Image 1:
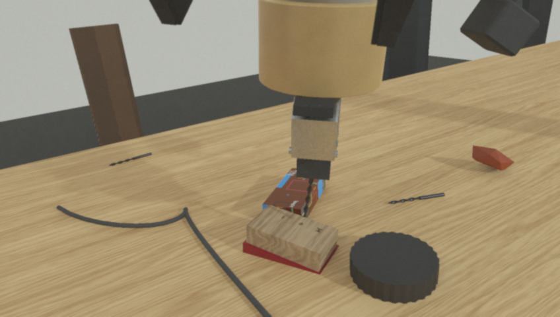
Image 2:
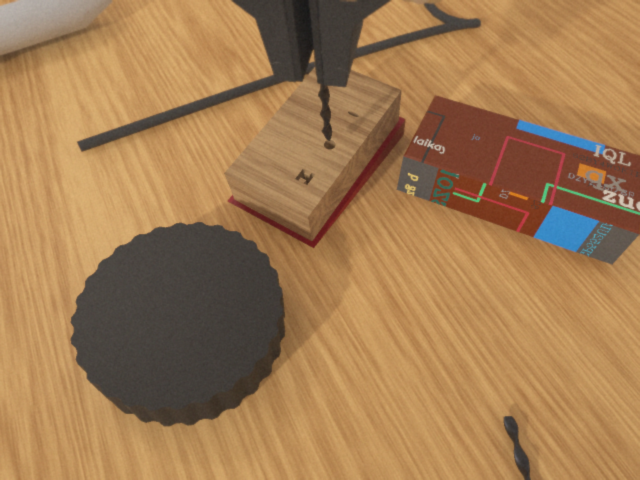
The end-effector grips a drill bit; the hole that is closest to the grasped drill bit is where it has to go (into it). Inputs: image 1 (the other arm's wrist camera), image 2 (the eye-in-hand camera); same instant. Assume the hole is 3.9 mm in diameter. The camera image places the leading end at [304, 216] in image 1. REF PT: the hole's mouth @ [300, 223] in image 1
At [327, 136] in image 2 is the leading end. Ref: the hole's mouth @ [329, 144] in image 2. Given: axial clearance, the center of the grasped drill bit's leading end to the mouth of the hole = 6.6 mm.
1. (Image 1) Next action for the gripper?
Tilt the drill bit's rear end 4.1 degrees to the left, pivoting on its leading end. Move the drill bit 2.4 mm to the left. Then slide it straight in.
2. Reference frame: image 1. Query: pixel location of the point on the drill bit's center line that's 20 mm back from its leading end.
[308, 193]
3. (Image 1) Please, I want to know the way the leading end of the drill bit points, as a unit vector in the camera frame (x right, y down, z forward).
[-0.12, 0.89, 0.44]
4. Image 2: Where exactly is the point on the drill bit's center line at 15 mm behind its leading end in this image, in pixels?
[324, 105]
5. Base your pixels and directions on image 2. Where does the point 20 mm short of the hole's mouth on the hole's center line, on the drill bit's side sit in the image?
[326, 100]
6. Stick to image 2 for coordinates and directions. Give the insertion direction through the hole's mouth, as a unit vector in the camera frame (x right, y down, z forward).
[0.07, 0.47, 0.88]
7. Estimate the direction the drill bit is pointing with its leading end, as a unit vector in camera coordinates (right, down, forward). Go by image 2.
[0.06, 0.40, 0.91]
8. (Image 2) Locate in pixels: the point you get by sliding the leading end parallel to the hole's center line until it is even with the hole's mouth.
[328, 150]
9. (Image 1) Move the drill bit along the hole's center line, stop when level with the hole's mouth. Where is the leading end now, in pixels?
[303, 223]
